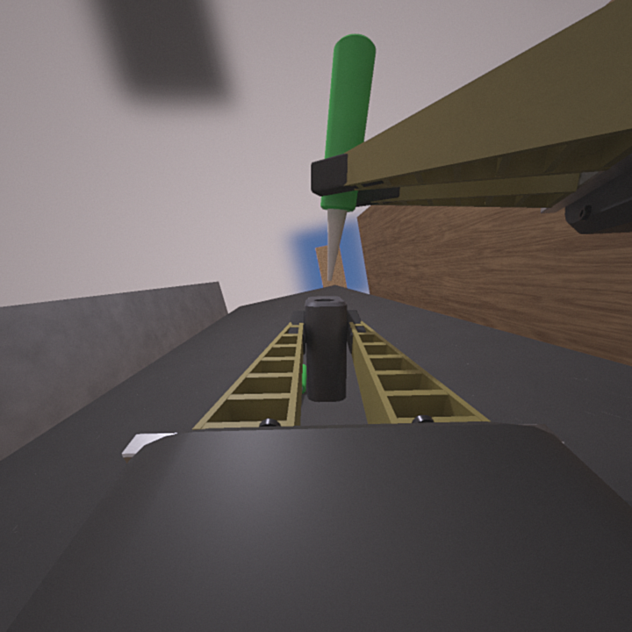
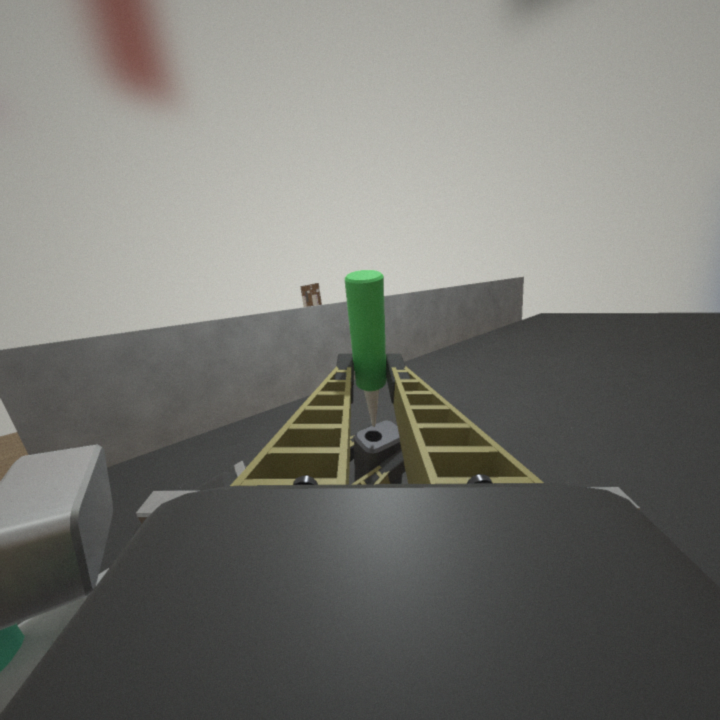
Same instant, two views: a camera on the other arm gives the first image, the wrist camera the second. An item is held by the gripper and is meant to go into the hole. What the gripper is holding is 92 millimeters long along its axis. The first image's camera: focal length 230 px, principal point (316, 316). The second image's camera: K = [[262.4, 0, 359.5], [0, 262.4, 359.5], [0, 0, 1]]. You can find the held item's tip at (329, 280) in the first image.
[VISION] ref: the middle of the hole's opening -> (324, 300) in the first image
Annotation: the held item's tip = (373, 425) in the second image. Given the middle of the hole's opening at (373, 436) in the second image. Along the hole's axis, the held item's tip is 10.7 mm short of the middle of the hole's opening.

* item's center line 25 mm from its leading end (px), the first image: (335, 230)
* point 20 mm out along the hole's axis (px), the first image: (324, 262)
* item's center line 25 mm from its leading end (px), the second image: (371, 395)
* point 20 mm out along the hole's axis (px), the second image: (374, 410)
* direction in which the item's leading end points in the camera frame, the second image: [0.08, 0.83, 0.55]
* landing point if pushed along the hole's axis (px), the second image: (373, 439)
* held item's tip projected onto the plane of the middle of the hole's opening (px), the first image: (329, 300)

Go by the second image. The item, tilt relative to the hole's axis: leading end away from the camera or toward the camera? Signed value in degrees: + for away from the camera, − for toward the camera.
10

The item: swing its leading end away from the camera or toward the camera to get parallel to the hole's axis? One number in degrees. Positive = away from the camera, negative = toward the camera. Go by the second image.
-10

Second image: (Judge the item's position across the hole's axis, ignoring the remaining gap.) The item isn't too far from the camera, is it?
No, it isn't.

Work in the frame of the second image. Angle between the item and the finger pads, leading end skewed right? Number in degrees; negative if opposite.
5

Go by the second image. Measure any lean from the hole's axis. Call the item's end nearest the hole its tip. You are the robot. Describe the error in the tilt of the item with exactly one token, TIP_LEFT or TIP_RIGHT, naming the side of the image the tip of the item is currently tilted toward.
TIP_RIGHT
